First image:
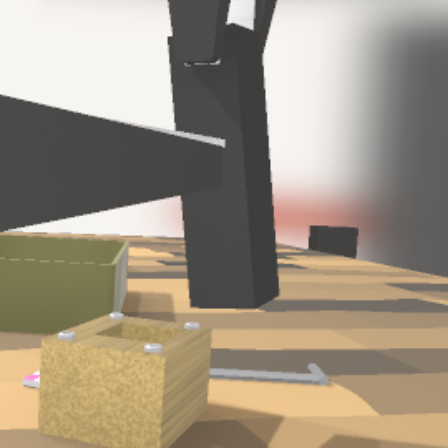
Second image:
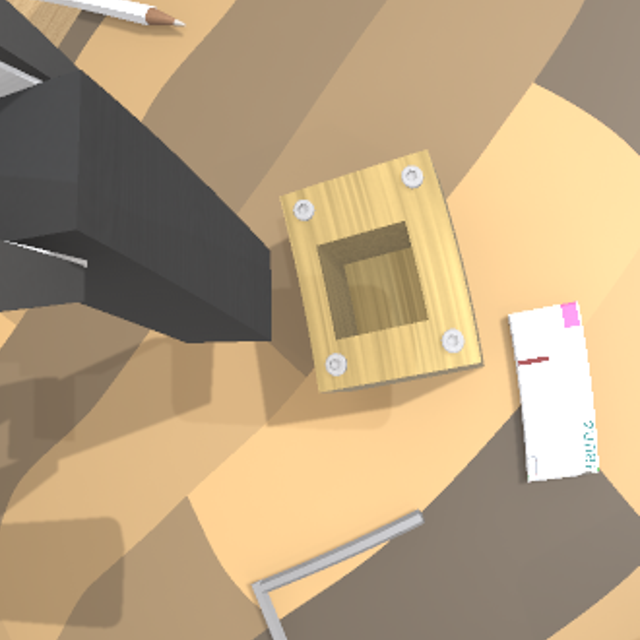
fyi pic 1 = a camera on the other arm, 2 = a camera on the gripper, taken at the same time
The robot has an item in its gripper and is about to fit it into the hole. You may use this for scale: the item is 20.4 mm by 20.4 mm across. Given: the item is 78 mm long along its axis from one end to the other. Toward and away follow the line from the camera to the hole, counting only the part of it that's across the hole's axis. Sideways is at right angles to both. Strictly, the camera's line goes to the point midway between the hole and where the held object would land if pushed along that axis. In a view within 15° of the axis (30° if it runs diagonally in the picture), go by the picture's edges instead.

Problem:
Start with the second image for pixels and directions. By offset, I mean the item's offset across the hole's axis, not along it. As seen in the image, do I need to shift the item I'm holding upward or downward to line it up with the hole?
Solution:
upward
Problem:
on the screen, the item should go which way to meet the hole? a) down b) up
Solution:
b
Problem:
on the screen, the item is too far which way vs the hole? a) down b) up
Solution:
a
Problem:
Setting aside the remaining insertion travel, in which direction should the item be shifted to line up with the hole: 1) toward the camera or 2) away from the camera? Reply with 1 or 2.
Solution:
1
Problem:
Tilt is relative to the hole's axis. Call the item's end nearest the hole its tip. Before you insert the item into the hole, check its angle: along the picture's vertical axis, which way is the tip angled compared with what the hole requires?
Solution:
Down
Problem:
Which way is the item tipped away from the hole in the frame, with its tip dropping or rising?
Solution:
dropping
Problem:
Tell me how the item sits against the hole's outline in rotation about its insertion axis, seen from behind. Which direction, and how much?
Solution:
Clockwise, 9 degrees
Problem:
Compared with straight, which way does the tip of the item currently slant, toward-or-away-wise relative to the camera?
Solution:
Away from the camera
